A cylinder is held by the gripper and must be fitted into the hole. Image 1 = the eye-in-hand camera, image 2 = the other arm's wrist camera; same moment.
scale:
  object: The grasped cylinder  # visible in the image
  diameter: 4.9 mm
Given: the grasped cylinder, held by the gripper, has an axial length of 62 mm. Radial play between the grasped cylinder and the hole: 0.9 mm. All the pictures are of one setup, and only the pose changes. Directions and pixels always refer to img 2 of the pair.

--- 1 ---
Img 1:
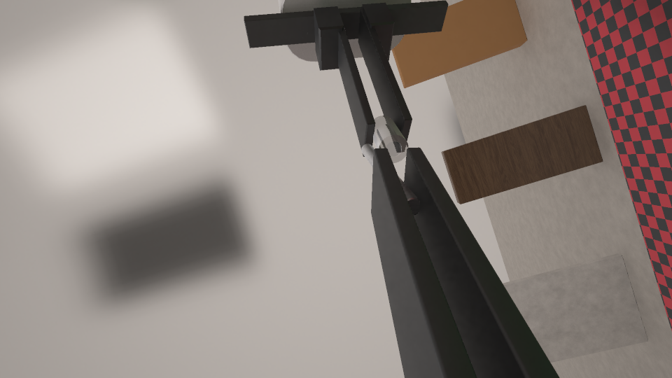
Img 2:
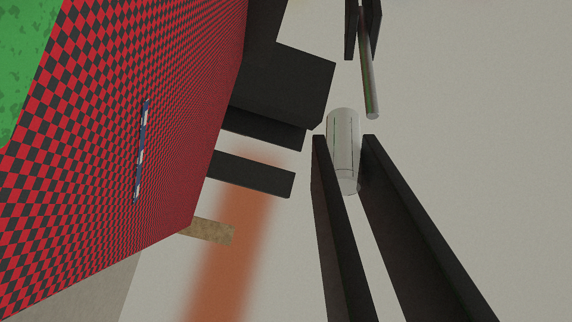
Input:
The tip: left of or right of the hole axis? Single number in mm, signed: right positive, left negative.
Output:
11
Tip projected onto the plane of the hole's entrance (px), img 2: (373, 118)
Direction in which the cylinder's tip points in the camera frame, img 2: [-0.03, 0.88, -0.47]

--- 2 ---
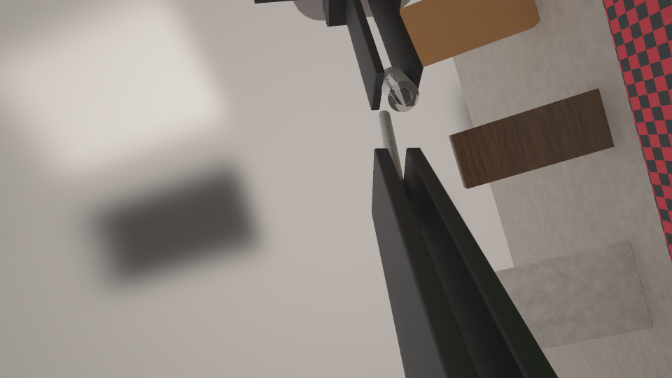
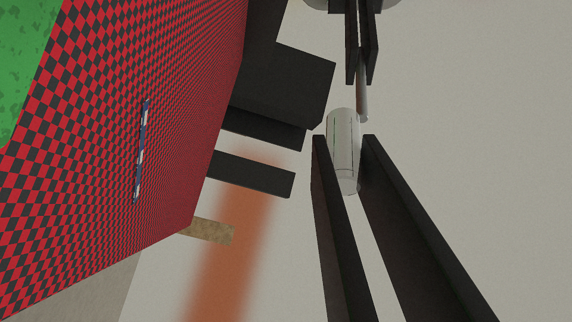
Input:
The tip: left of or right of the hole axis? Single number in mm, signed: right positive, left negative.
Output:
7
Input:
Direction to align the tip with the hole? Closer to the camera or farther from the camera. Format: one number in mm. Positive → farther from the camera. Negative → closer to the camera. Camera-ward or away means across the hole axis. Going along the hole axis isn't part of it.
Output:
-7
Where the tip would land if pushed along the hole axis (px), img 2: (362, 129)
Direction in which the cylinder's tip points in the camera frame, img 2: [-0.15, 0.70, -0.70]

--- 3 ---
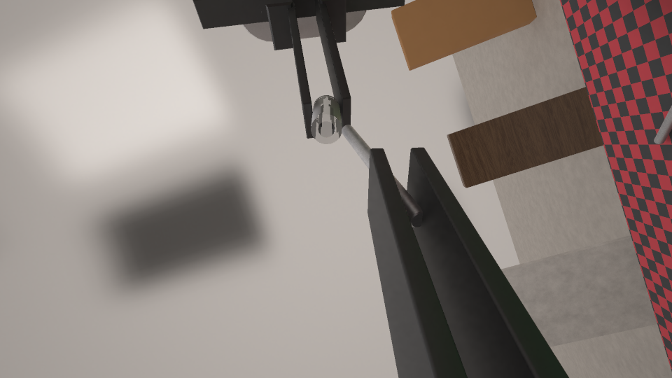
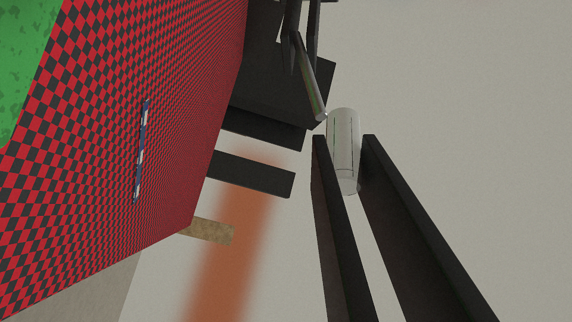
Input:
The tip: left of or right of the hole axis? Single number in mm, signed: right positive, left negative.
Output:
-8
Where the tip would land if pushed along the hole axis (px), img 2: (321, 119)
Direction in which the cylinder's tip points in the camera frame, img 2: [0.14, 0.77, -0.62]

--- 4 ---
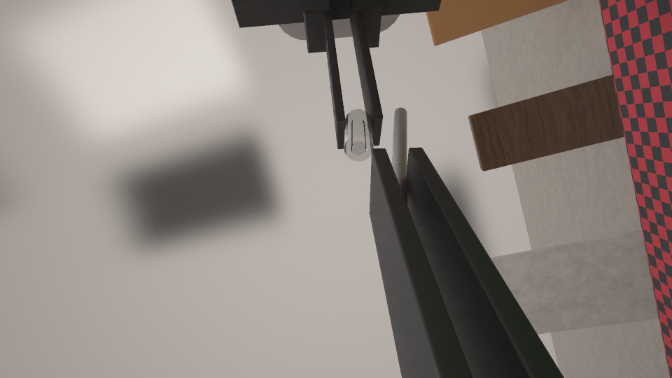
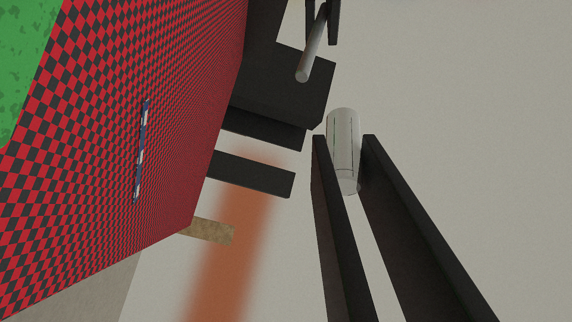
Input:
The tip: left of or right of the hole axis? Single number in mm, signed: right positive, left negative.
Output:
-16
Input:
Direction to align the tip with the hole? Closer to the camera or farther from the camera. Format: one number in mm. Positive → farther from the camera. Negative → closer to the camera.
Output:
17
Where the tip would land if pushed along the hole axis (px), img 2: (300, 83)
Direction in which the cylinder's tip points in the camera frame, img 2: [-0.22, 0.72, -0.66]

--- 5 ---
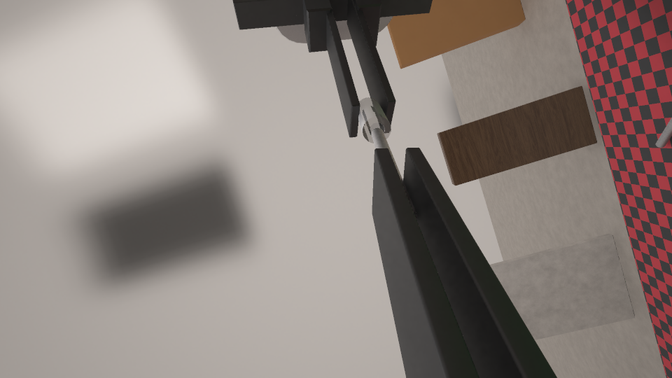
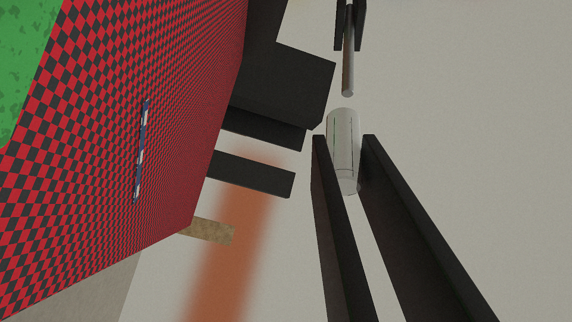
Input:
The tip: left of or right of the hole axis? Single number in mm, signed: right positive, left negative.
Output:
2
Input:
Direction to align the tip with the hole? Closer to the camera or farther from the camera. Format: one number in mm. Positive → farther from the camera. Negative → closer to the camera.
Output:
3
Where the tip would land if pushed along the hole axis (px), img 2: (347, 114)
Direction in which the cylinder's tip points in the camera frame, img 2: [-0.13, 0.82, -0.55]
